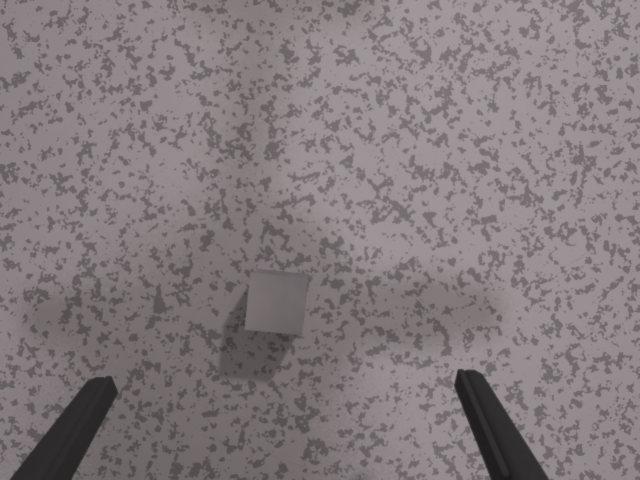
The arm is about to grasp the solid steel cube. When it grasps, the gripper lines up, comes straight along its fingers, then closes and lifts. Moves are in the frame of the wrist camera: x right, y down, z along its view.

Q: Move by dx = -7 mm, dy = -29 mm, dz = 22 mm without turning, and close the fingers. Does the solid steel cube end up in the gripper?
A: No.

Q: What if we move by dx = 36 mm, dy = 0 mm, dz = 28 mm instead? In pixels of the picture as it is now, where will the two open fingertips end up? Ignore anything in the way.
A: (254, 354) and (525, 349)
